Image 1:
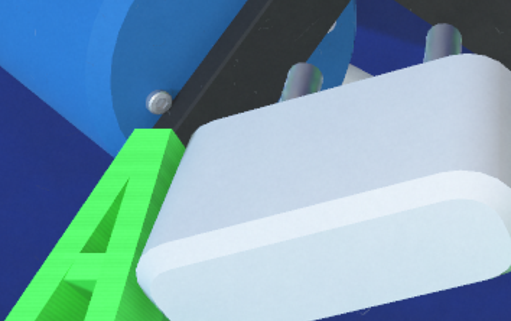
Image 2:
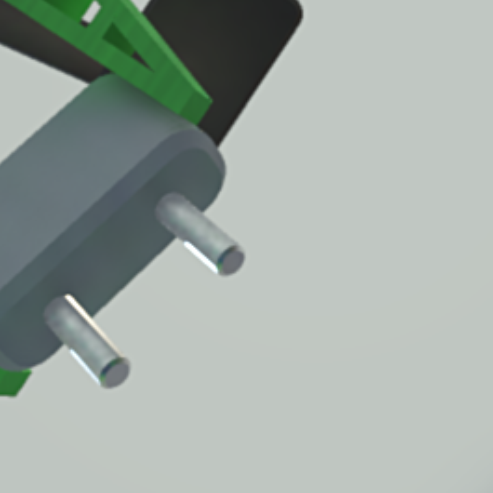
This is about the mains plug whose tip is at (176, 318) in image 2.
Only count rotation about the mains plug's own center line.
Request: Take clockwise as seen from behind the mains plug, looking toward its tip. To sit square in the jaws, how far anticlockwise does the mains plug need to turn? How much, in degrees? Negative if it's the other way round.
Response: -16

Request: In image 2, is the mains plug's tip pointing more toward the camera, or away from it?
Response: toward

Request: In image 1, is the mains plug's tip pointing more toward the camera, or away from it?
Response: away
